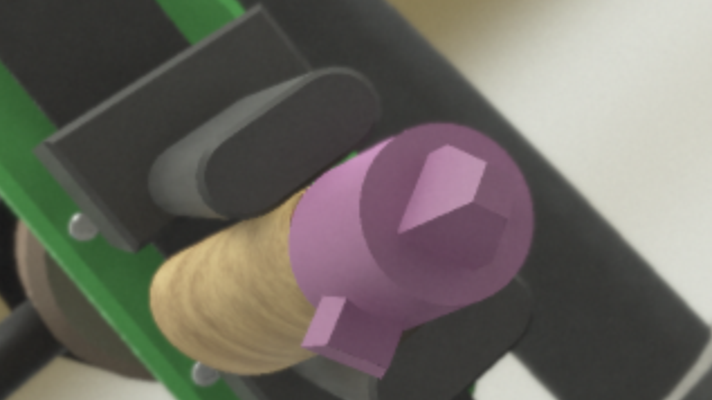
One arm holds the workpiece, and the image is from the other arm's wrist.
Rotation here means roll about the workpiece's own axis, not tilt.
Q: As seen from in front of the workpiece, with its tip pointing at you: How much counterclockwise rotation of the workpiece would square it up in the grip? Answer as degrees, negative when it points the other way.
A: -26
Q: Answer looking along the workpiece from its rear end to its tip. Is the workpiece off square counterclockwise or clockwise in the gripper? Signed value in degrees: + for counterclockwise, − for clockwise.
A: -26
